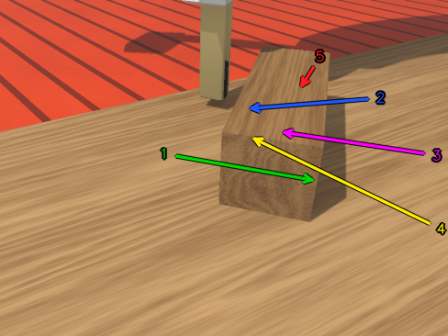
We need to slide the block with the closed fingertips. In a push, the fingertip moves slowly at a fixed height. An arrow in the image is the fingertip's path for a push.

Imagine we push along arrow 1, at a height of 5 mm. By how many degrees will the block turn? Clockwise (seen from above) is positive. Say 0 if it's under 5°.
-40
